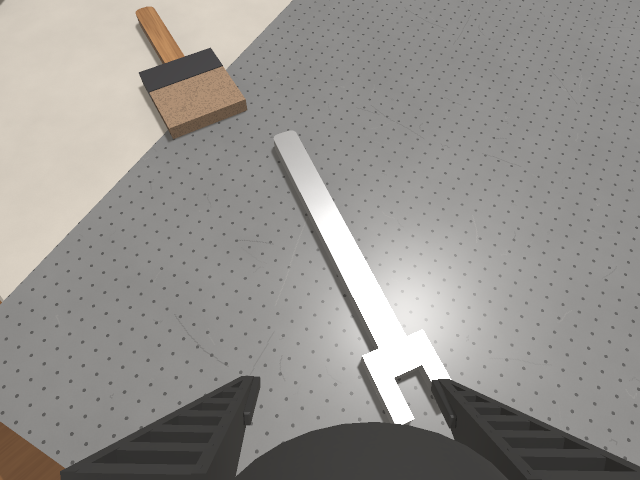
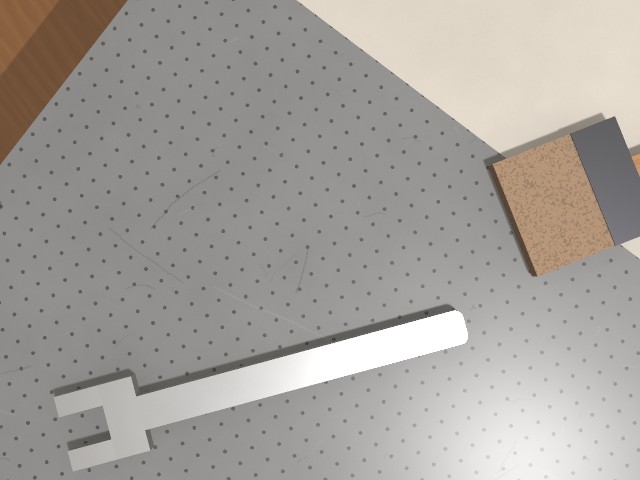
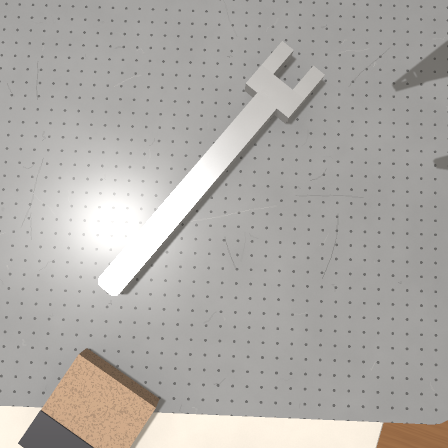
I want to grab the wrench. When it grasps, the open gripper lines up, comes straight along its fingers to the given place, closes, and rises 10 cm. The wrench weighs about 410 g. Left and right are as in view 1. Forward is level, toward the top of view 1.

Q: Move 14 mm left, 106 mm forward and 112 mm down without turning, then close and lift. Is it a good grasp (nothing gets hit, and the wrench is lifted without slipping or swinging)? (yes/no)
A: no

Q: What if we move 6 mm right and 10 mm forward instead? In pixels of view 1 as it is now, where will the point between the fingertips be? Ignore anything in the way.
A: [362, 353]

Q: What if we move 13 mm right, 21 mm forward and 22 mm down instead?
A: [374, 341]

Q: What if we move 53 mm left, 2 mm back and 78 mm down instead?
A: [225, 423]
